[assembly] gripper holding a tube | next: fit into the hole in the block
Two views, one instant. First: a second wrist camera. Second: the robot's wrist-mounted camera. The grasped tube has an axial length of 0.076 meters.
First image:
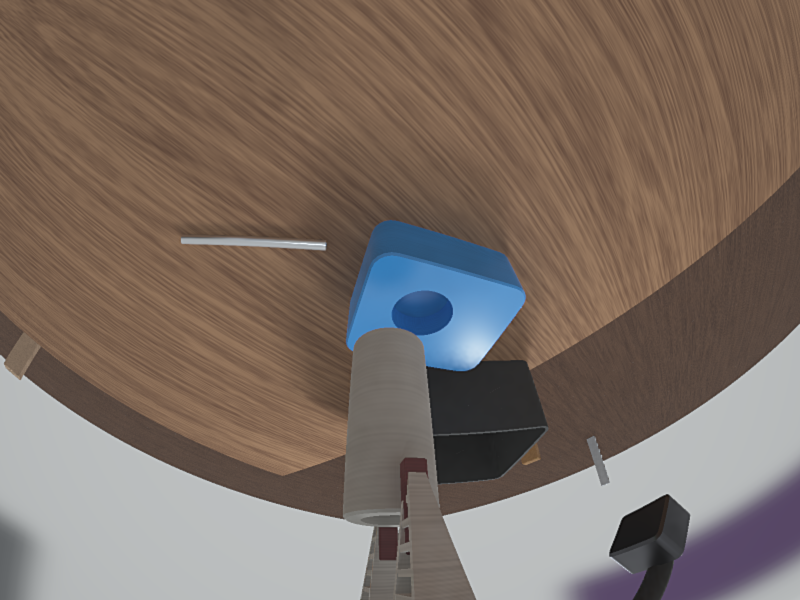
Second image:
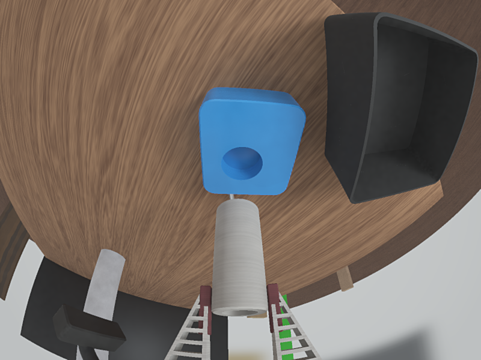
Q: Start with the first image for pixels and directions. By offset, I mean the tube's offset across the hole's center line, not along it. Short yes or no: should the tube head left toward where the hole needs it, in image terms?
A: No

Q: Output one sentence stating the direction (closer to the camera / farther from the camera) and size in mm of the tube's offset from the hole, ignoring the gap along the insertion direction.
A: The tube is 10.7 mm closer to the camera.

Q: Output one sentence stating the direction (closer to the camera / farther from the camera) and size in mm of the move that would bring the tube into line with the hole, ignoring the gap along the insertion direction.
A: Move it 10.7 mm farther from the camera.

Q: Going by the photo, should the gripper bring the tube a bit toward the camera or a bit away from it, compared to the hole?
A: A bit away from the camera, 10.7 mm.
